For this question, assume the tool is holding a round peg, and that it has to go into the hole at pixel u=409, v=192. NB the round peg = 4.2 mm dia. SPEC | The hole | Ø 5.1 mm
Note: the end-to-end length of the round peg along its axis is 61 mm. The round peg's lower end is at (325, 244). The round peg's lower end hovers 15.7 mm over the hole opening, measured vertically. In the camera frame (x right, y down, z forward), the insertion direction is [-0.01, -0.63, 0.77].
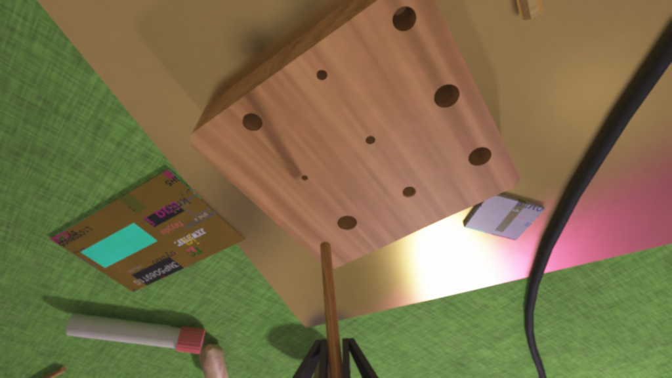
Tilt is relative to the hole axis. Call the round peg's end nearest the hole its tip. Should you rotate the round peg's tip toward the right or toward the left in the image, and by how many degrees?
Toward the right, 4°

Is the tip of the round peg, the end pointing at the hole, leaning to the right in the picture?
No

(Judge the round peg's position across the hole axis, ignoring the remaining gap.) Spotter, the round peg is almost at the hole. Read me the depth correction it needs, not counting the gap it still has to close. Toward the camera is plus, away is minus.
+9.4 mm

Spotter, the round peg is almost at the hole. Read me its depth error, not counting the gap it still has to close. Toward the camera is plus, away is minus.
-9.4 mm

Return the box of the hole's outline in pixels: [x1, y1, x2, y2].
[402, 187, 415, 196]

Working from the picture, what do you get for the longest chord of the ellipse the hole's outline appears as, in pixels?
13 px

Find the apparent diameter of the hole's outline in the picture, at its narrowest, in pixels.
9 px

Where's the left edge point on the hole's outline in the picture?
(402, 192)

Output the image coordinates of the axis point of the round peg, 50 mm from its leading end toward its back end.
(335, 368)

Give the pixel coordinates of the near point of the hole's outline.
(408, 187)

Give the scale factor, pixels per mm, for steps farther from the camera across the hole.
1.9

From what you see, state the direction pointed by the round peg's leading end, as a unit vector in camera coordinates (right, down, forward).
[-0.09, -0.63, 0.78]

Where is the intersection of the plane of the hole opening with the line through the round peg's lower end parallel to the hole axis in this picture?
(325, 217)

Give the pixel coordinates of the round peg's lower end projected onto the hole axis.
(415, 218)
